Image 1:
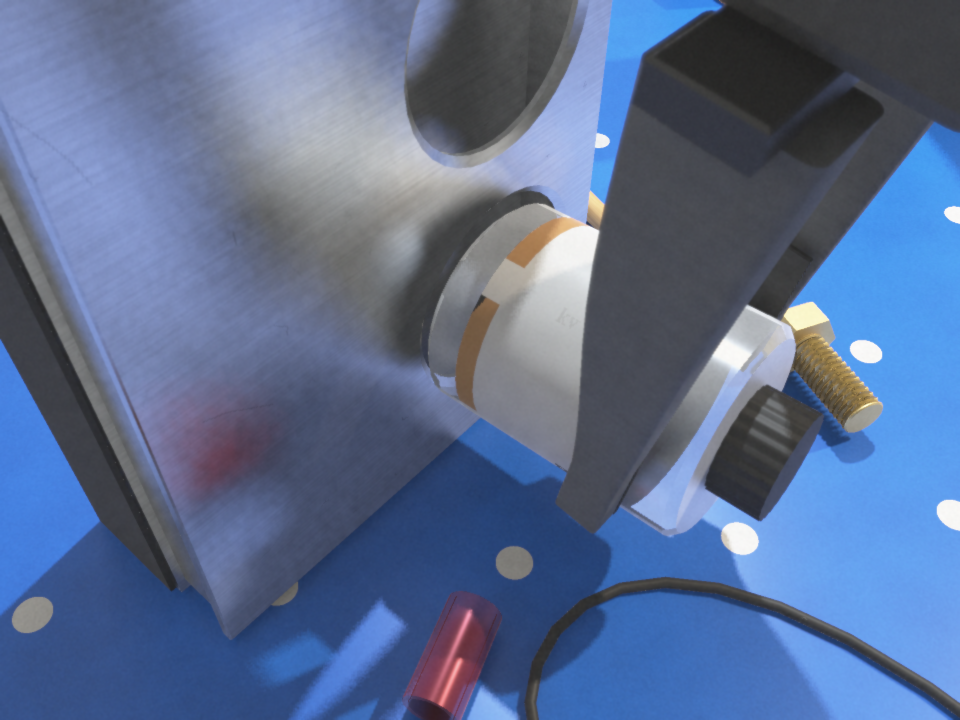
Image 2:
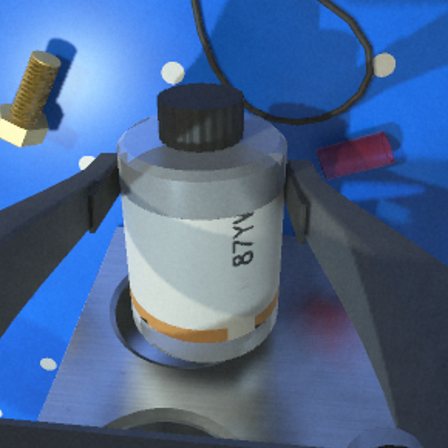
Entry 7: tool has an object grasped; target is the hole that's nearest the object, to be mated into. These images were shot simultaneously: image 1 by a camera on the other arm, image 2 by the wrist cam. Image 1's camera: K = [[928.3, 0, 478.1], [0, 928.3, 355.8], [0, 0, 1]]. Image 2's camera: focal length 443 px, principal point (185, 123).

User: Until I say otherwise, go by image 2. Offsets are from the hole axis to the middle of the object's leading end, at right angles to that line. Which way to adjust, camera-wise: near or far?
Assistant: Far.
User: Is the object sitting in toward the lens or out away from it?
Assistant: in
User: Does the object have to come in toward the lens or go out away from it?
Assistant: out
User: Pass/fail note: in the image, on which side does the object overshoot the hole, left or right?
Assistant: Right
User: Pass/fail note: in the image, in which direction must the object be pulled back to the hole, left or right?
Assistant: Left
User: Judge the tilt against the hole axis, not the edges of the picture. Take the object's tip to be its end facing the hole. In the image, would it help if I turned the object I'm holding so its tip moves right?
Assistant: No
